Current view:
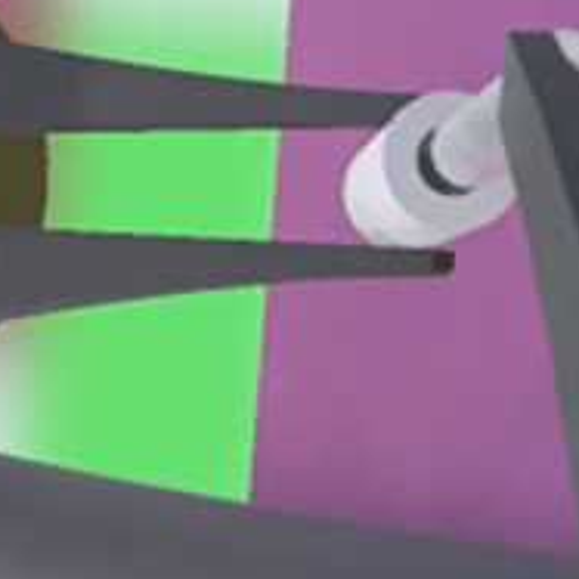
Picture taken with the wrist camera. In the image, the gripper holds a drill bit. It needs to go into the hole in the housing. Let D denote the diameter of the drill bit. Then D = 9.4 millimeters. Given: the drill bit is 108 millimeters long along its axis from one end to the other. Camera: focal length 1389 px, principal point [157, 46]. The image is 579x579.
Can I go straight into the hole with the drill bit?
Yes. It's lined up and straight, so push it straight in.
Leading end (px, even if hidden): [467, 152]
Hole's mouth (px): [452, 160]
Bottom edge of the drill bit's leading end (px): [468, 181]
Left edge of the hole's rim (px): [415, 160]
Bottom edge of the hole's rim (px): [453, 196]
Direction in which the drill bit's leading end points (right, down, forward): [0.00, 0.22, 0.98]
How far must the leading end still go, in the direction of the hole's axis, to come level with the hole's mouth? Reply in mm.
Unclear when looking along the axis: about 0 to 16 mm. A side view would help.
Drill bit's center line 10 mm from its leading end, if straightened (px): [485, 139]
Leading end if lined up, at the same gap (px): [466, 151]
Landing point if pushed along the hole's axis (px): [453, 161]
